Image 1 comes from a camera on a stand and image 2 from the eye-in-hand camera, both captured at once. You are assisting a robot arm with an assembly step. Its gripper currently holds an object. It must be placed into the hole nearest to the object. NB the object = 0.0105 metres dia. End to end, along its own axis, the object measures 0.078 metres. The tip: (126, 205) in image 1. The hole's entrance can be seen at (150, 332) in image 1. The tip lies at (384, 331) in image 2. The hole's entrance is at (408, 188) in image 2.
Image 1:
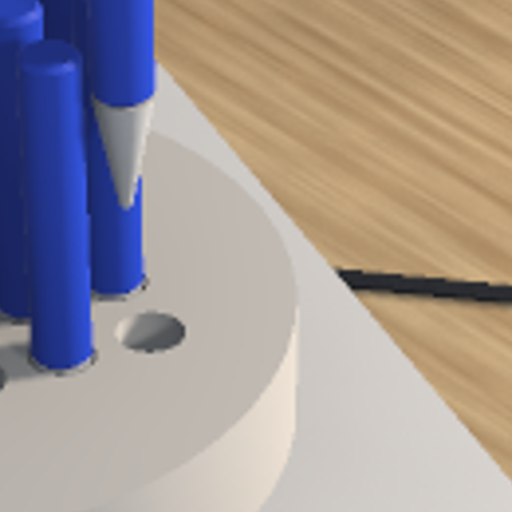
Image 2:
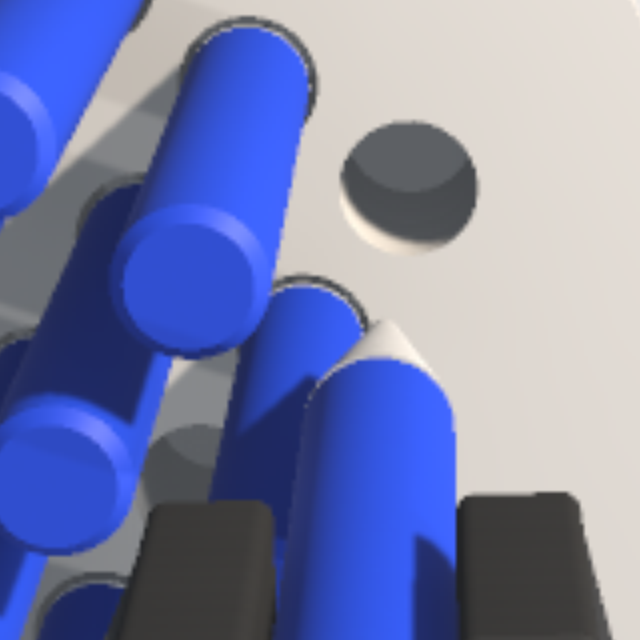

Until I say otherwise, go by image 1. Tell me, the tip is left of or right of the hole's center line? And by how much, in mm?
3.6 mm left
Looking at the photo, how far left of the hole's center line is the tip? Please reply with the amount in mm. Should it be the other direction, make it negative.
+3.6
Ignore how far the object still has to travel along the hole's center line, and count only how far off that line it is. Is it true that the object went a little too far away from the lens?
No
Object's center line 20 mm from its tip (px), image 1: (123, 98)
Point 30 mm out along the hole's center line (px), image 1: (147, 179)
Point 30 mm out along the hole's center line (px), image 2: (405, 293)
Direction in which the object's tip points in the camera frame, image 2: [0.00, -0.20, 0.98]
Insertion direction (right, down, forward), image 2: [0.00, -0.20, 0.98]
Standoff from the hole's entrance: 26.8 mm
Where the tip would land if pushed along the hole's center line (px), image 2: (390, 233)
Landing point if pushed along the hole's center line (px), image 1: (130, 341)
